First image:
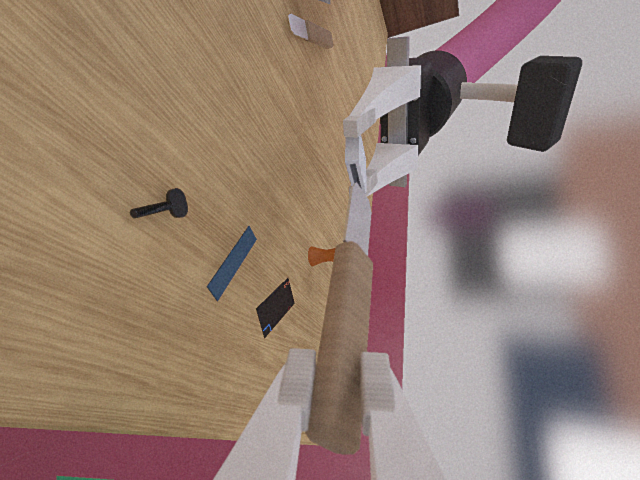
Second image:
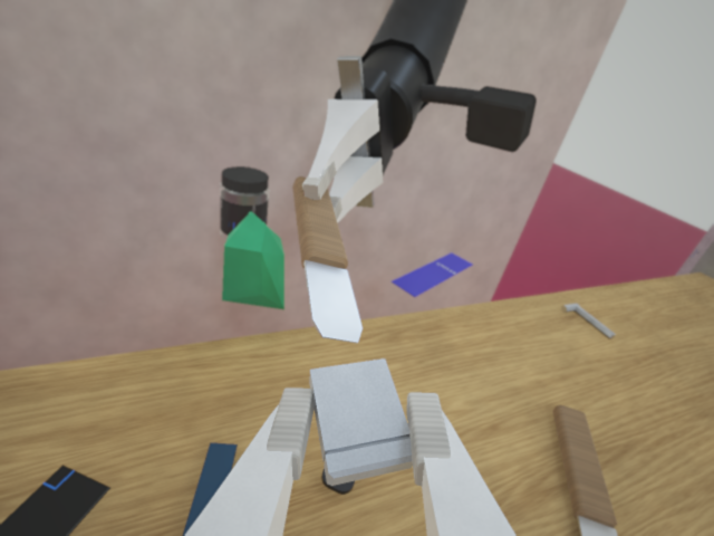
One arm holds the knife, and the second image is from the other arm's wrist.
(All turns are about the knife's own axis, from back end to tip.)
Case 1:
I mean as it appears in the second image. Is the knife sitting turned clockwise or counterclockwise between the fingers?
clockwise
